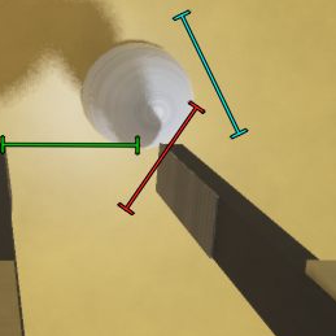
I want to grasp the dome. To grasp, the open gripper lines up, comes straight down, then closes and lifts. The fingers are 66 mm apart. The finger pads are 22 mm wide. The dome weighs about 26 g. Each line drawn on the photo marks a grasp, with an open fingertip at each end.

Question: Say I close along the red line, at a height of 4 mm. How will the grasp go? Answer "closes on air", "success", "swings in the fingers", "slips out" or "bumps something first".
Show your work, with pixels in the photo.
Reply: Open fingertips: (125, 208) and (196, 107)
Way in: a finger hits the dome at (191, 104).
Answer: bumps something first
